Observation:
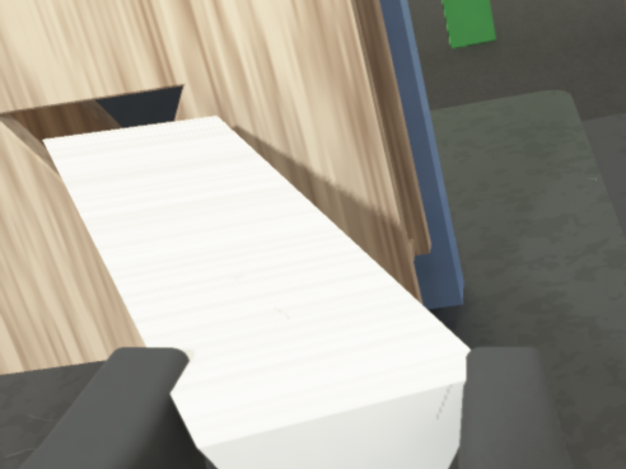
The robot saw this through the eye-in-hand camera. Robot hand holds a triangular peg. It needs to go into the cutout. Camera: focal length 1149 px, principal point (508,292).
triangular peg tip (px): (139,174)
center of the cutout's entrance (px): (105,154)
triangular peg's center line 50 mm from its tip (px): (193,249)
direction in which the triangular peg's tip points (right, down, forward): [-0.45, -0.35, 0.82]
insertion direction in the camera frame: [0.00, -0.47, 0.88]
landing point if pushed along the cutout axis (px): (160,145)
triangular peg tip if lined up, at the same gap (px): (81,183)
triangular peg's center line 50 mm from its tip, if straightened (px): (58,282)
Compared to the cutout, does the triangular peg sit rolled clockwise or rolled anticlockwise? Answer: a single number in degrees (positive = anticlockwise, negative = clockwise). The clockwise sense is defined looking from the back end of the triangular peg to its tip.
-9.1
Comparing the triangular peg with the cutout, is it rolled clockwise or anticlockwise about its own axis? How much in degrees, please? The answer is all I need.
clockwise, 9.1 degrees
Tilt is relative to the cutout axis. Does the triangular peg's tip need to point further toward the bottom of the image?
No
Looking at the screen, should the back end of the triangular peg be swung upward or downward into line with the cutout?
downward
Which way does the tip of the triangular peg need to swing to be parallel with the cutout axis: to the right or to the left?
right
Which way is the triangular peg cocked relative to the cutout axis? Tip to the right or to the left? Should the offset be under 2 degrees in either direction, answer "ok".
left
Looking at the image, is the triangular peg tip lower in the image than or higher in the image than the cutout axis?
higher
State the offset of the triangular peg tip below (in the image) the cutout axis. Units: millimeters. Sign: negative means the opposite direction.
-2.0
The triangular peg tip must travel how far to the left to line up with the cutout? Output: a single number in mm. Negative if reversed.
12.8
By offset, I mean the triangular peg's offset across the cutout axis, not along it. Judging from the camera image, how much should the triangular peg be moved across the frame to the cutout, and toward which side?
12.8 mm toward the left
